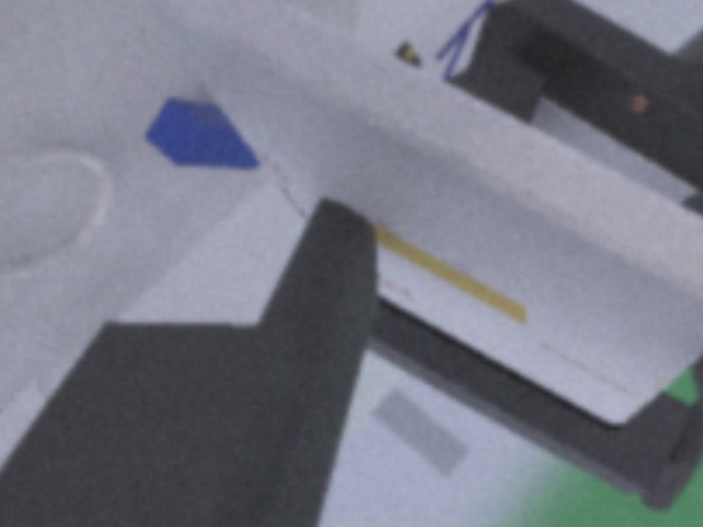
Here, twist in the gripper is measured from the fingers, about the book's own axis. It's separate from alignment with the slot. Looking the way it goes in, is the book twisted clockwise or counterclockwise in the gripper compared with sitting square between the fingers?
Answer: It's twisted clockwise in the gripper.
